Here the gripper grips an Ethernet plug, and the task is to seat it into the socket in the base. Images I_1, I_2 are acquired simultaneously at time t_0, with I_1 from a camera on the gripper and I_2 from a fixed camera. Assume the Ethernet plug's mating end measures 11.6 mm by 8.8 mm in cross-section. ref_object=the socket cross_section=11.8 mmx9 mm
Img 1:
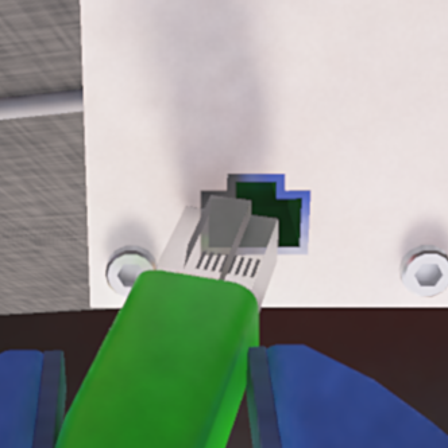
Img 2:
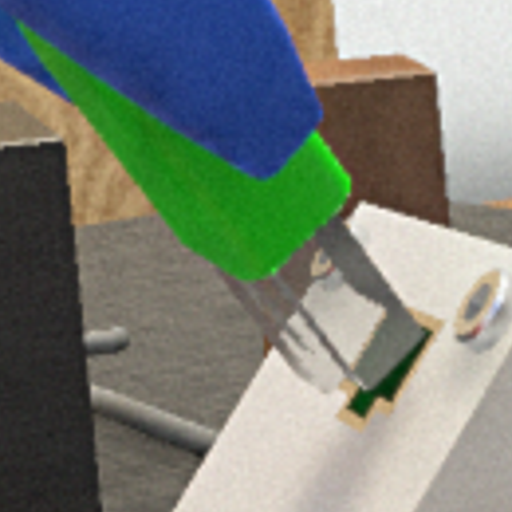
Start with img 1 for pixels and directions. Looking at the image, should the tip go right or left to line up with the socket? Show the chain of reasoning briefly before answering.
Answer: Tip at x=232, y=232, socket at x=254, y=222
Gap along the axis ≈ 4.1 mm
Pushed straight in, it lands at x=230, y=220
Its miss has a component of 23.7 px left
Scale that way ≈ 7.85 px/mm
Offset = 23.7 / 7.85 = 3.0 mm
So: right
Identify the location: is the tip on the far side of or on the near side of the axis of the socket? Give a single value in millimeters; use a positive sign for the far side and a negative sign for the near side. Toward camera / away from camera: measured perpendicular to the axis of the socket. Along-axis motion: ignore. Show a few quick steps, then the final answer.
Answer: Img 1: tip at x=232, y=232, socket at x=254, y=222
Img 2: tip at x=360, y=340, socket at x=390, y=356
Let g be the gap along the axis, d the offset away from img 1's camera, and s the offset to the right in img 1
s ≈ -3.0 mm
In img 1 it looks 0.6 mm out along the axis: 0.37 g + 0.93 d + 0.03 s = 0.6
In img 2 it looks 2.7 mm out along the axis: 0.94 g + 0.08 d + 0.34 s = 2.7
Solving: g = 4.0 mm, d = -0.9 mm
So: -0.9
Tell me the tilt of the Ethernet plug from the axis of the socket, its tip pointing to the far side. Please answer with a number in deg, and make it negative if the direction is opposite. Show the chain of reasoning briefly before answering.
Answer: Tip at x=232, y=232
30 mm back along its center line: x=157, y=409
If it were straight, that would be at x=249, y=348
The difference has a component of 59.2 px to the far side
At about 8.81 px/mm, that's 59.2 / 8.81 = 6.7 mm
Its tail end leans asin(6.7 / 30) = 13° that way, so its tip points to the near side
So: -13
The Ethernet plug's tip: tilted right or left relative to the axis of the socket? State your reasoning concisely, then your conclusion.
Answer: Tip at x=232, y=232
30 mm back along its center line: x=157, y=409
If it were straight, that would be at x=249, y=348
The difference has a component of 104.0 px left
At about 10.03 px/mm, that's 104.0 / 10.03 = 10.4 mm
Its tail end leans asin(10.4 / 30) = 20° that way, so its tip points right
So: right
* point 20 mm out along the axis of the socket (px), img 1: x=268, y=289
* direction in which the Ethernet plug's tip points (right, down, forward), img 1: [0.30, -0.59, 0.75]
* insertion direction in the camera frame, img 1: [0.00, -0.36, 0.93]
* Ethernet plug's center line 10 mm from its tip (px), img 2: x=299, y=258
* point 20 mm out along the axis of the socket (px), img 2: x=193, y=232
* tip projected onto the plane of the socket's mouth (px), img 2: x=400, y=365
